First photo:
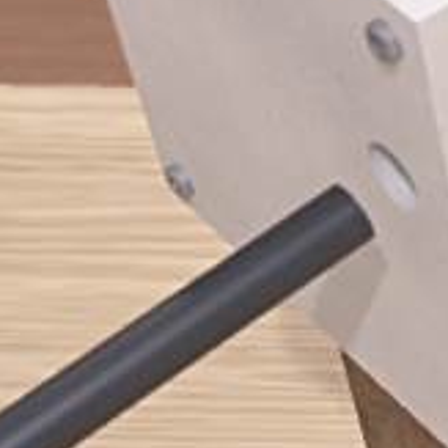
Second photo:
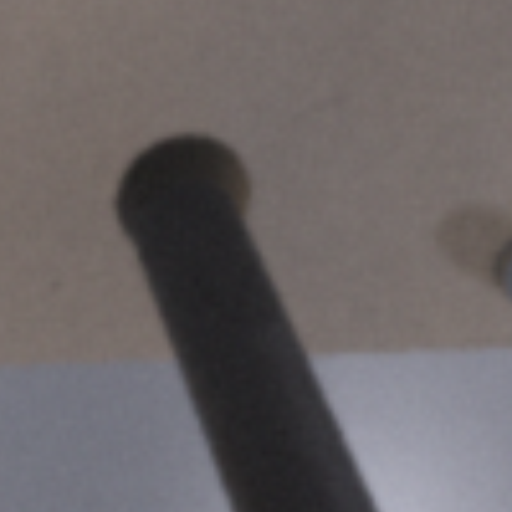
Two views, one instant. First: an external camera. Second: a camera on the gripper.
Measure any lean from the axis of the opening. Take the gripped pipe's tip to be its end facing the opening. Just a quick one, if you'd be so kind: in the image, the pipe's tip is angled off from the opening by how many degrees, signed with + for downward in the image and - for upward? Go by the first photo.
-3°
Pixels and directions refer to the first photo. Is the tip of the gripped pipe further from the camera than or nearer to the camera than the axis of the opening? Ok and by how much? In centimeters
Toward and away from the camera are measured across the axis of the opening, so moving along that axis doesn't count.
0.06 cm further
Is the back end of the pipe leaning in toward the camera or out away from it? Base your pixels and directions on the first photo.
away
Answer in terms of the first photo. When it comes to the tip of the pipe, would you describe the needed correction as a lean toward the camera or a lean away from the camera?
Away
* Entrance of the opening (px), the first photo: (394, 178)
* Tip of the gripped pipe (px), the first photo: (354, 211)
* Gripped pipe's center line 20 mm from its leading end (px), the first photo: (175, 334)
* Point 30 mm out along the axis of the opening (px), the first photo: (117, 345)
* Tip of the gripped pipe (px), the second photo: (187, 230)
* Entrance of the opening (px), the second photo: (183, 198)
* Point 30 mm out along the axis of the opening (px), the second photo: (321, 410)
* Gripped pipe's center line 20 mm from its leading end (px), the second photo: (246, 373)
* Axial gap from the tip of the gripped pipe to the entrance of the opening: 0.48 cm
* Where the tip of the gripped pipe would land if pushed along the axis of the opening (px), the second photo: (168, 200)
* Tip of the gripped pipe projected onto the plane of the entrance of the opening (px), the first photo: (396, 185)
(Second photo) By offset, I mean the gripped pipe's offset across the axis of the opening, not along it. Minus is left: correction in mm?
0.9 mm
